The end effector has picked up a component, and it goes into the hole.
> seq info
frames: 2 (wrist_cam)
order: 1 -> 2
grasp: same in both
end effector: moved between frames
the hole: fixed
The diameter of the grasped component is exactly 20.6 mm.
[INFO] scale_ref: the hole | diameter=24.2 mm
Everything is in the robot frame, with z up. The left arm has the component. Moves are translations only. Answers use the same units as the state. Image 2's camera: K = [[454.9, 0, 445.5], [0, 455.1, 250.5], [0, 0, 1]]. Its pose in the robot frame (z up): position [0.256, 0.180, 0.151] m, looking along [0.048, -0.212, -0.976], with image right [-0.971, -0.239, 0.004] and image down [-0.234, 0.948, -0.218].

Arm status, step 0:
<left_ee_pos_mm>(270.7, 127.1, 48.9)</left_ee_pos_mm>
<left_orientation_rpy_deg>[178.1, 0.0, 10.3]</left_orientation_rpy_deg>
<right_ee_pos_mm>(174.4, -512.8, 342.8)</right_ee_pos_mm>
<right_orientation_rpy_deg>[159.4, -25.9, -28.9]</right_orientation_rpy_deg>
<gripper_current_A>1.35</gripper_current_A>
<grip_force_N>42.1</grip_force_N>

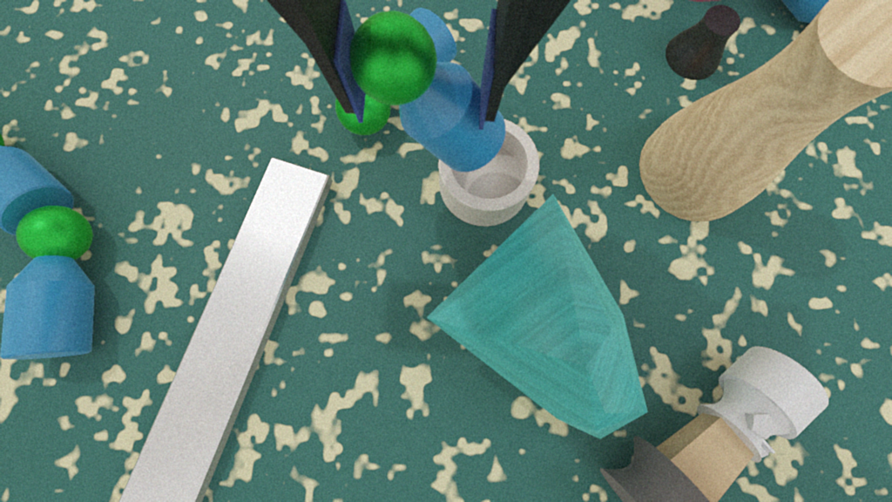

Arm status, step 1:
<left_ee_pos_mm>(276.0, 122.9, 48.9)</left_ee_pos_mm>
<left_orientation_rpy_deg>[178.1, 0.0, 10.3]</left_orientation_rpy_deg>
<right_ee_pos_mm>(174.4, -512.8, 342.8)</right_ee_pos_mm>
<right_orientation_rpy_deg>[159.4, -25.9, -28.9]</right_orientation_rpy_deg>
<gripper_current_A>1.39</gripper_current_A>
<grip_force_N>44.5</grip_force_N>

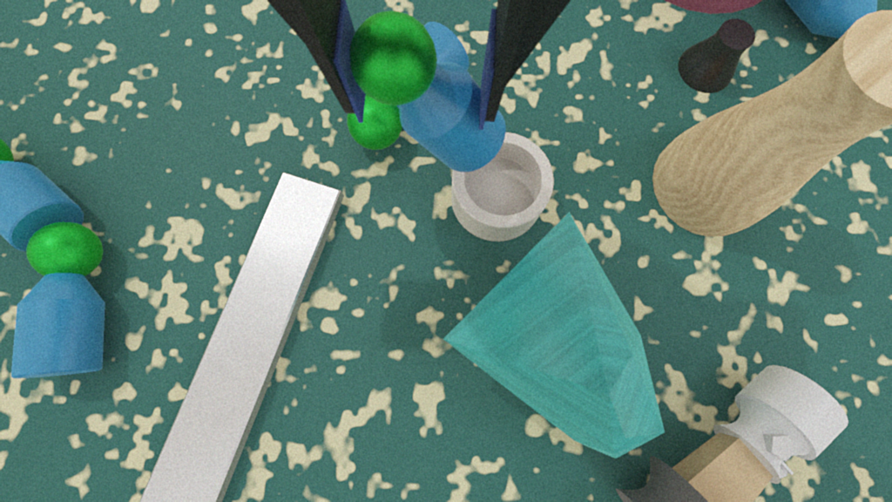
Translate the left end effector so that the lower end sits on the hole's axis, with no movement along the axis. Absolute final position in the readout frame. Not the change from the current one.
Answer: (264.6, 126.3, 48.9)

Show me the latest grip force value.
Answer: 44.5 N

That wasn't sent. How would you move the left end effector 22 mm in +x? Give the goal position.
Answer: (298.0, 122.9, 48.9)
